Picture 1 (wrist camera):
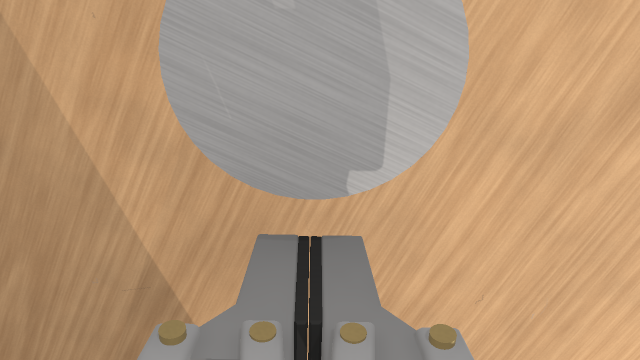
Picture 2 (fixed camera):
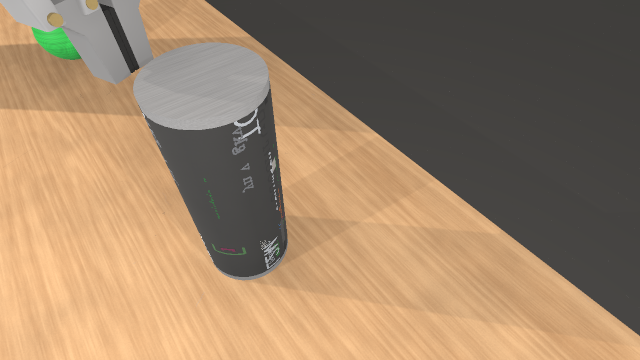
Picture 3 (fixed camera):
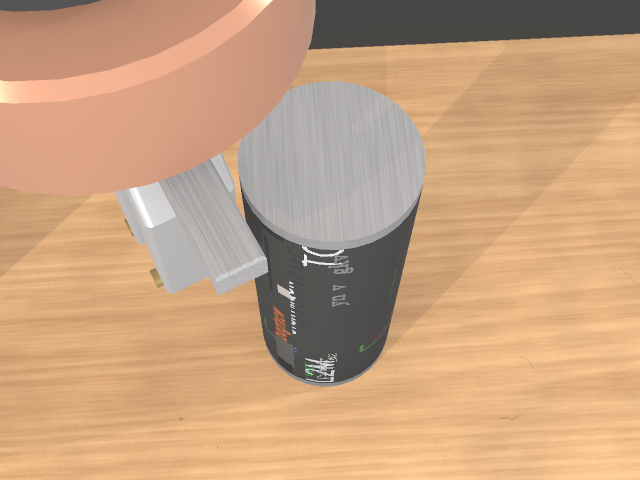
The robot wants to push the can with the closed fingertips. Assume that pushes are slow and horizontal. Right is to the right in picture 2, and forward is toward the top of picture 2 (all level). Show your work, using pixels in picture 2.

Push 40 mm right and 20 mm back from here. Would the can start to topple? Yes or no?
Center of mass: [232, 182]
Path: [124, 67] to [200, 94]
The push is 124 mm up, and the edge of the base is 26 mm past the center of mass.
Tipping takes table friction over about 0.2, and most tables have more.
Answer: Yes
